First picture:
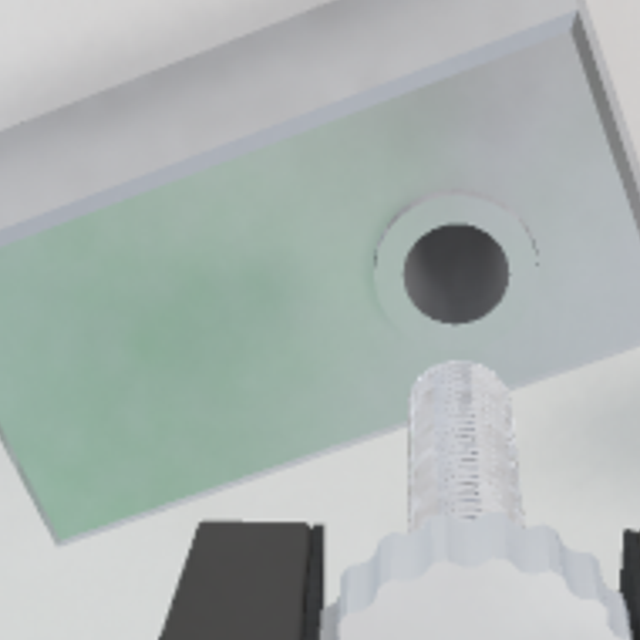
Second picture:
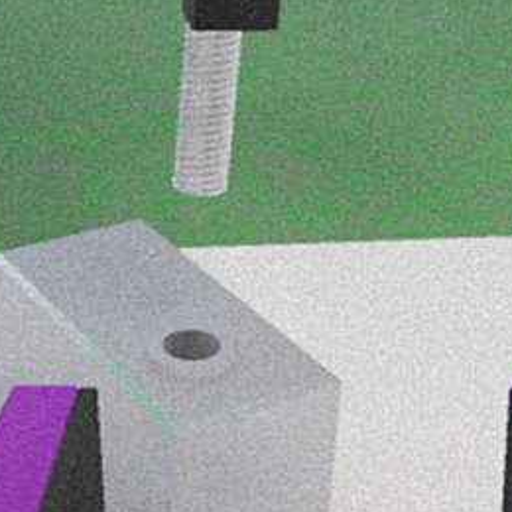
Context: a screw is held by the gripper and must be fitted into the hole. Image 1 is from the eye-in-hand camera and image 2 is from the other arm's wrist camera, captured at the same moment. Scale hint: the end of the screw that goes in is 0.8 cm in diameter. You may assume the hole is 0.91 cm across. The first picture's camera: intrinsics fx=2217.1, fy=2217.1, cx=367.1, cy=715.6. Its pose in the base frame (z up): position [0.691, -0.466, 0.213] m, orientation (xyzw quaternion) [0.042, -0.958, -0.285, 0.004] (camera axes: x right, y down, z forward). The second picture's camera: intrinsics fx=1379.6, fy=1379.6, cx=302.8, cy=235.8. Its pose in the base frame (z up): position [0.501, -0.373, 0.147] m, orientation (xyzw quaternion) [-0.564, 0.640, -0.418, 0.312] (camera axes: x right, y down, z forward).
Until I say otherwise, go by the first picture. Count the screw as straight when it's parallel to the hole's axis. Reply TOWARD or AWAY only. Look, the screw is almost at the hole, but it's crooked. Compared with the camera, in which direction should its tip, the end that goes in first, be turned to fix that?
TOWARD
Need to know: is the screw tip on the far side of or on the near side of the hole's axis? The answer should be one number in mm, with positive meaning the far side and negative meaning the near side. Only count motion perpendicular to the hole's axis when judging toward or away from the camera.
0
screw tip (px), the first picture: (459, 407)
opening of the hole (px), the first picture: (456, 274)
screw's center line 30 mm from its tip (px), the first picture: (470, 592)
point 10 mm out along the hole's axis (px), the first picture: (458, 321)
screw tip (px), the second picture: (199, 186)
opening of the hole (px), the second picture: (191, 344)
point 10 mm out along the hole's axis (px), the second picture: (193, 288)
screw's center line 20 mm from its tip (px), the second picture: (211, 55)
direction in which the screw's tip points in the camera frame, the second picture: [-0.12, 0.89, 0.45]
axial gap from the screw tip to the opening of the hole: 27 mm
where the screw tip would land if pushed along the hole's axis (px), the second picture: (193, 343)
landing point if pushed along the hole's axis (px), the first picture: (453, 271)
